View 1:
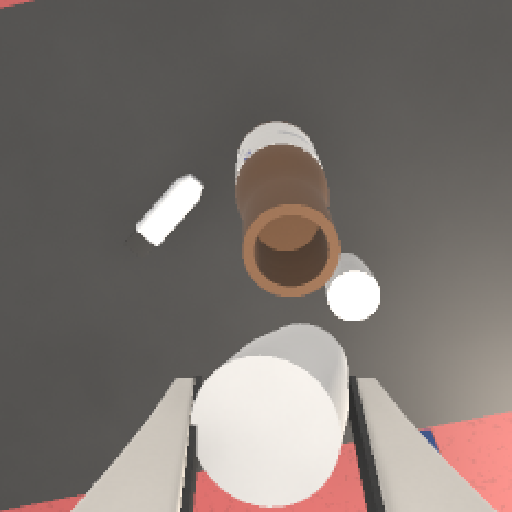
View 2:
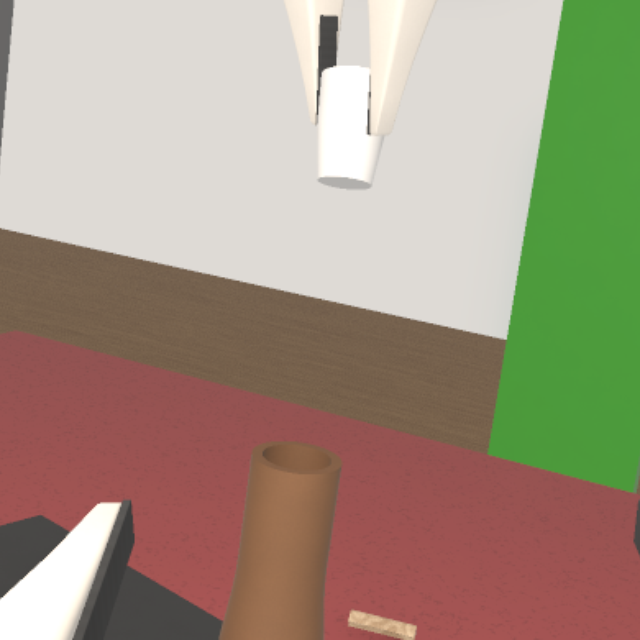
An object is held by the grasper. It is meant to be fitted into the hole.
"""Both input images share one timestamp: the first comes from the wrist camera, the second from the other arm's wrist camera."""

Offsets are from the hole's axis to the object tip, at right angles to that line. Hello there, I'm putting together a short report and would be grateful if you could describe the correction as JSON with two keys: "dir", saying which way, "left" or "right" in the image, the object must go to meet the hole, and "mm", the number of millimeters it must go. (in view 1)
{"dir": "right", "mm": 1.5}
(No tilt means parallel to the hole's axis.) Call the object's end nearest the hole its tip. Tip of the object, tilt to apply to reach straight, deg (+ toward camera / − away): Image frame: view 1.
12°
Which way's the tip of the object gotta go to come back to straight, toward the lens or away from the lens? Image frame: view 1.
Toward
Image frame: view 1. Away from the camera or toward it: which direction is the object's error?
Toward the camera.
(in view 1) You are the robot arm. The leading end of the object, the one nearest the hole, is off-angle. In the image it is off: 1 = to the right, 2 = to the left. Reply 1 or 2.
1
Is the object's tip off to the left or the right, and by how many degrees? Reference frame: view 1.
The right, 12°
